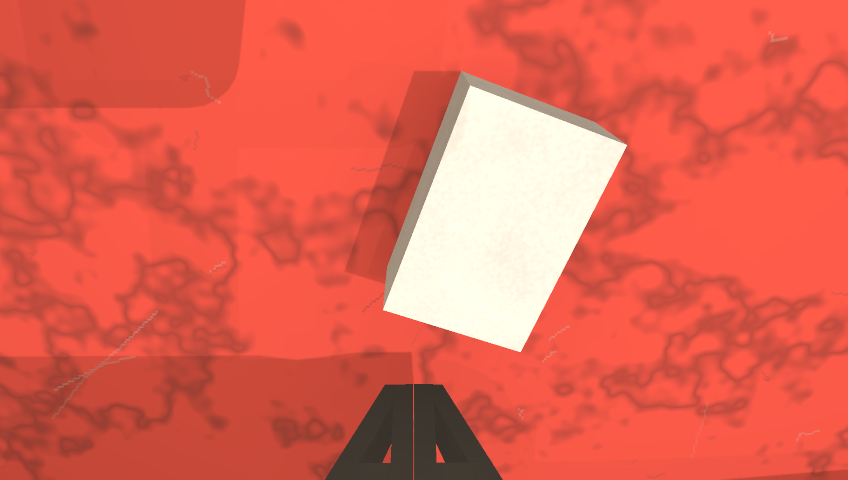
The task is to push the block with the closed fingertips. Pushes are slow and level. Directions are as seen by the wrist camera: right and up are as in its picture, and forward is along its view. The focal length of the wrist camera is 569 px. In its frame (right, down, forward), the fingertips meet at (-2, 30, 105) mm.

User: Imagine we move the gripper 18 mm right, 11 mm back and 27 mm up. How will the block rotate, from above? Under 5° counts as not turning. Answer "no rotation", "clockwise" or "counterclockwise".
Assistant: counterclockwise

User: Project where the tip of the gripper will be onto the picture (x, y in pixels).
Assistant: (520, 257)

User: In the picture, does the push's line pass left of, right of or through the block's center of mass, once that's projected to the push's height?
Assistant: Right of it
